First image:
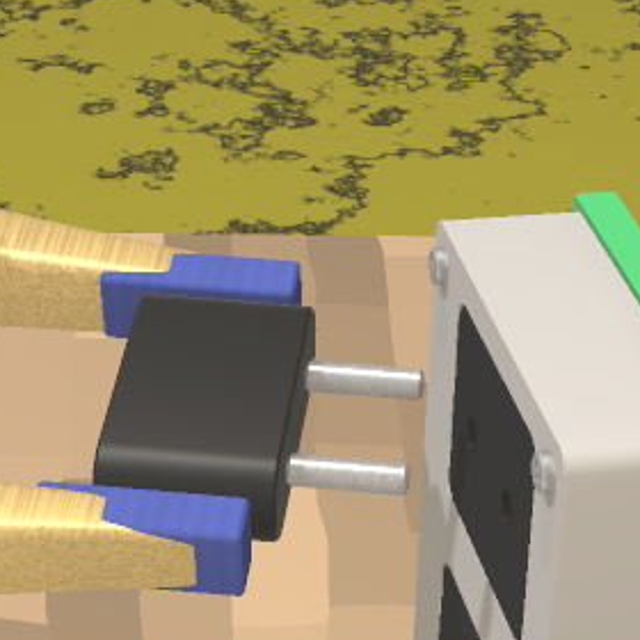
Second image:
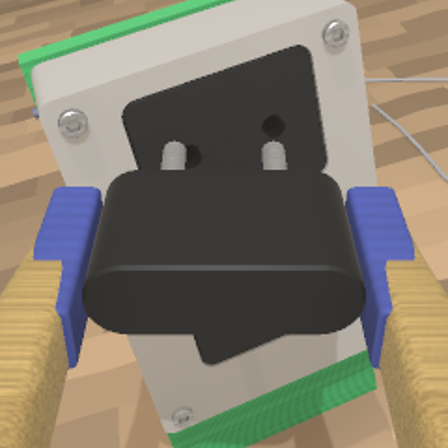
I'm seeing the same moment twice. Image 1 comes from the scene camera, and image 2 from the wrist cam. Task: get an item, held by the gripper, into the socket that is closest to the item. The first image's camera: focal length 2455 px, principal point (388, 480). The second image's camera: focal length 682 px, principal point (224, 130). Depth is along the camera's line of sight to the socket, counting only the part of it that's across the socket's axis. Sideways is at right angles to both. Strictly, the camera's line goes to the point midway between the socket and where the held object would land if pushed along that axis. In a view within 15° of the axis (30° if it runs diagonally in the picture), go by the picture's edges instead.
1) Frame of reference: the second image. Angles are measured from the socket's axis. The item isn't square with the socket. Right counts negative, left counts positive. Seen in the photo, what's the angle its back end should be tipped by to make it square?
-18°
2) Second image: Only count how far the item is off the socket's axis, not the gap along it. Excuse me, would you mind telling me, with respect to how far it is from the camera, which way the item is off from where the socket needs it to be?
Too near the camera
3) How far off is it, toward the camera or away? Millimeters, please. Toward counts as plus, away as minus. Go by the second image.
+5.9 mm
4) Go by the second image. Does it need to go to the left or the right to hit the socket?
right
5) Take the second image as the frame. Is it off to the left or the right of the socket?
left
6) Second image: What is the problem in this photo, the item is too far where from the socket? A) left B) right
A
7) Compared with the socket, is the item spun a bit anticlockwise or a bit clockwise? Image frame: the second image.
clockwise
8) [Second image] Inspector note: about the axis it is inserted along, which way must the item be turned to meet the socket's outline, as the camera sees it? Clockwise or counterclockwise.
counterclockwise
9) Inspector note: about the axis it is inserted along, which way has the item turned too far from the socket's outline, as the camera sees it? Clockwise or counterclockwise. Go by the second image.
clockwise
